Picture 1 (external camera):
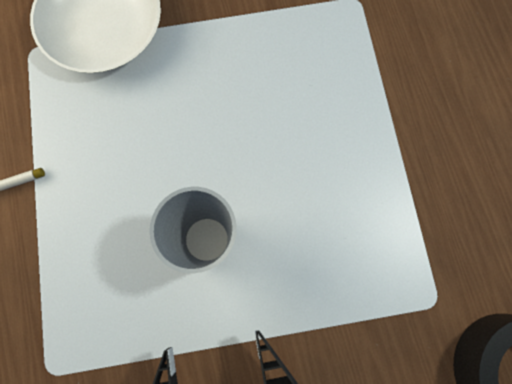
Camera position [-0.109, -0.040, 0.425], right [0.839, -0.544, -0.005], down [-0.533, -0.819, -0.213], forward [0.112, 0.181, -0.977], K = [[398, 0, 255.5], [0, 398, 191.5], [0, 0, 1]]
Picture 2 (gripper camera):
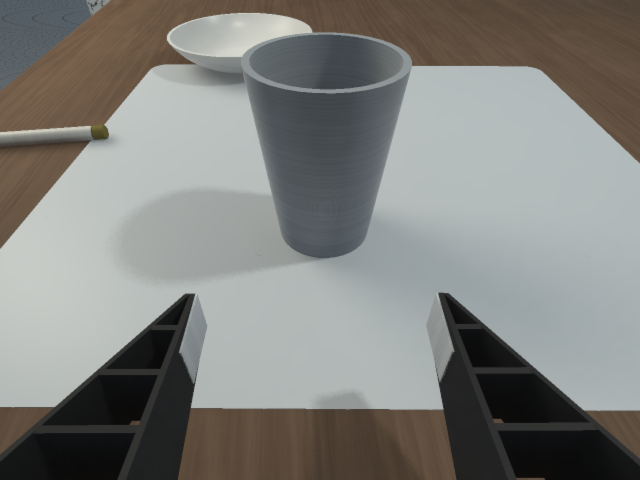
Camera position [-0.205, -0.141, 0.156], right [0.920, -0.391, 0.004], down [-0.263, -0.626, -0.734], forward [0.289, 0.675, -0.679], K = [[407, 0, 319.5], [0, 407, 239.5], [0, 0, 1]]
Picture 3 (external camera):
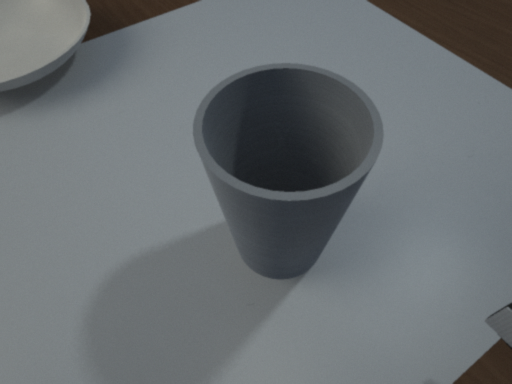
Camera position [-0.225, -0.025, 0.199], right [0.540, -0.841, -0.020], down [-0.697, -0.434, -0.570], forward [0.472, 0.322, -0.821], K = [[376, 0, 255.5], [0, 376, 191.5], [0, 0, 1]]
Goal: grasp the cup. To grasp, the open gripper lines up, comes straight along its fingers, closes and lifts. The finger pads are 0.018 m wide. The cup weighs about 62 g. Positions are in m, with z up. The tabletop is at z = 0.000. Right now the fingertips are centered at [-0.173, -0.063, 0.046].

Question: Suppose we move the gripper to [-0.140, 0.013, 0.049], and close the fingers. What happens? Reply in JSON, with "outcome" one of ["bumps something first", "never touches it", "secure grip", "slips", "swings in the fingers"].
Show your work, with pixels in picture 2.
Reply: Open fingertips: [239, 166] and [398, 166]
Their height above the table: 0.049 m
Way in: clear.
The fingers overlap it by 0.020 m from their tips.
Width at the pads: 0.057 m
Once gripped, the pads press on it about 20° from head-on.
Weight: about 62 g
Center of mass: [324, 159]
The pads can hold that.
Answer: {"outcome": "secure grip"}

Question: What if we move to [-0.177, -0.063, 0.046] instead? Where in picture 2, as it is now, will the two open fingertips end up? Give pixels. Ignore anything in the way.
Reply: [188, 314] and [418, 314]

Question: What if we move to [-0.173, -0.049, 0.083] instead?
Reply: [169, 197] and [426, 197]

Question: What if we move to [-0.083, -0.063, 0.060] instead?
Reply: [433, 212] and [636, 211]

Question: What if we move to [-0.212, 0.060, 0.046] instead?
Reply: [77, 155] and [228, 155]
